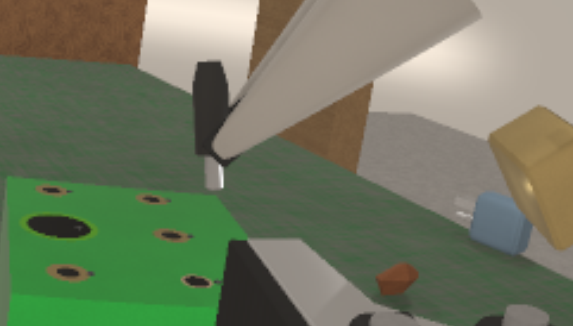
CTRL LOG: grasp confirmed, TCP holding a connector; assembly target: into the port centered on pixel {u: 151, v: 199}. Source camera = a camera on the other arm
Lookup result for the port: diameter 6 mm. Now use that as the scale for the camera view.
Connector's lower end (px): (214, 189)
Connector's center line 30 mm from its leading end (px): (210, 89)
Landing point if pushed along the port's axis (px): (206, 236)

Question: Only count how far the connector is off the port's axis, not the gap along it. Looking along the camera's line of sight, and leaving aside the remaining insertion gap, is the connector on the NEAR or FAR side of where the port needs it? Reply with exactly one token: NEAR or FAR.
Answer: NEAR

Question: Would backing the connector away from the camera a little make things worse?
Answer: No

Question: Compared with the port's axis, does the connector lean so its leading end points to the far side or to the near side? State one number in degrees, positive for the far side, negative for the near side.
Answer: -6

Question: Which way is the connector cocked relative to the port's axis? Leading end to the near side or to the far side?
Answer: Near side

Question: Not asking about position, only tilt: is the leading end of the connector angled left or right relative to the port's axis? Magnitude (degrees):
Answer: Right, 12°

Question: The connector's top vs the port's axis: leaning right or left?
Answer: Left
